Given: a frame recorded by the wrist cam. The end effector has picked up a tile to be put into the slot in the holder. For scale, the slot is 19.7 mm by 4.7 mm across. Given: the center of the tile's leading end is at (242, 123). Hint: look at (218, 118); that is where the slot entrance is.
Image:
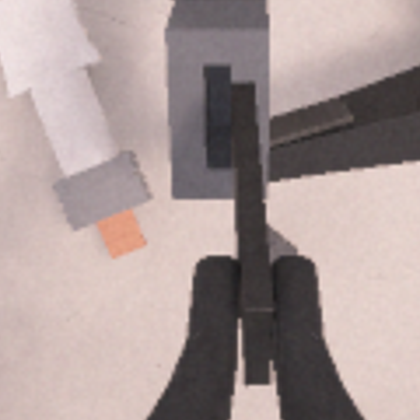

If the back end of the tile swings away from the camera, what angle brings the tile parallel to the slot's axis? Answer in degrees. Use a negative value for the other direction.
-17
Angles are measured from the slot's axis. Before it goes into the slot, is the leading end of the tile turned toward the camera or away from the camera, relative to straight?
toward
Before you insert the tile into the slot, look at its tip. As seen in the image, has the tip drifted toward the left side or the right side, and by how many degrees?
The left side, 4 degrees
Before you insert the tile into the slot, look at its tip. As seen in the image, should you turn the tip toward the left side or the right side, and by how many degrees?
The right side, 4 degrees
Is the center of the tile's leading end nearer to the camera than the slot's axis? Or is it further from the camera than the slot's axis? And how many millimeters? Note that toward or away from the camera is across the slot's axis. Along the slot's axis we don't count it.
0.7 mm nearer
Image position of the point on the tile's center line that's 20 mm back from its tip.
(248, 211)
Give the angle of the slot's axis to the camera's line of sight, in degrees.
25
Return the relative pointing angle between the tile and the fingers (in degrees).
17
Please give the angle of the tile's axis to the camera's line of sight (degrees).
42
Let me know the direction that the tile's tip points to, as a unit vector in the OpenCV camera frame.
[-0.06, -0.62, 0.78]
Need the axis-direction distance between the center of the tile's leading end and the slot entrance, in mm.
3.1
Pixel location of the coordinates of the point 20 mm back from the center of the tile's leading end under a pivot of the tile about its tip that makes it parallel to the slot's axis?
(240, 180)
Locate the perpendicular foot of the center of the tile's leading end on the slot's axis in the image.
(217, 126)
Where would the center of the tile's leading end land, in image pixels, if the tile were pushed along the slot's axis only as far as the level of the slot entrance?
(242, 116)
